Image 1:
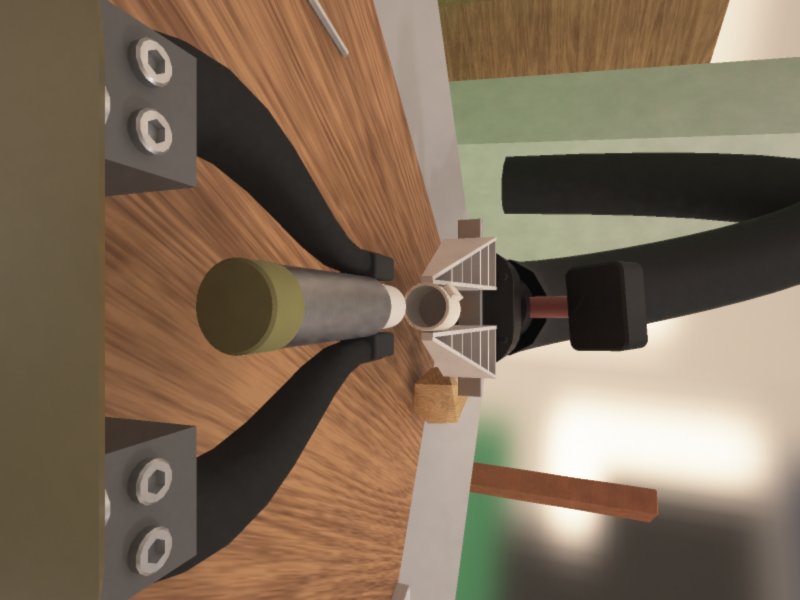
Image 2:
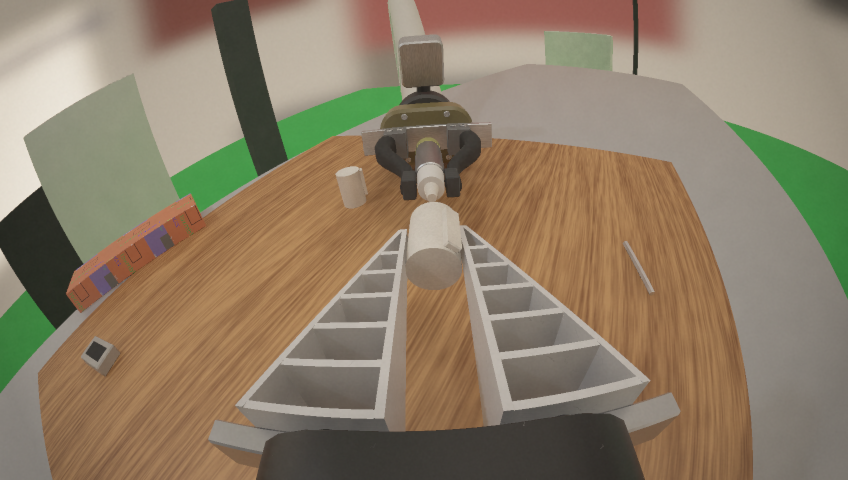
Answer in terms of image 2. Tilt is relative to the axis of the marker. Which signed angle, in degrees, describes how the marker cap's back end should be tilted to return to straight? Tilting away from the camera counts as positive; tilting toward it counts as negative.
-5°

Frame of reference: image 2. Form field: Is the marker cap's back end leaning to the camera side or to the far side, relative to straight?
The back end leans 5° to the far side.

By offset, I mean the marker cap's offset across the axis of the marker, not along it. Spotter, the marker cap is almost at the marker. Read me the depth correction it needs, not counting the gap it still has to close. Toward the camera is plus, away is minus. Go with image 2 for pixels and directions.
-1.7 mm

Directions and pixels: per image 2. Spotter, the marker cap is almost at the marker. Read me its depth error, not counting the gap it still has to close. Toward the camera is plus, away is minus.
+1.7 mm

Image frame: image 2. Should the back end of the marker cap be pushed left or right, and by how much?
Right, 3°

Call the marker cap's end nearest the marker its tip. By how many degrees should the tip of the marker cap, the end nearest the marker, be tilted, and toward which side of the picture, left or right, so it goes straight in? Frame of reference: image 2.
3° to the left
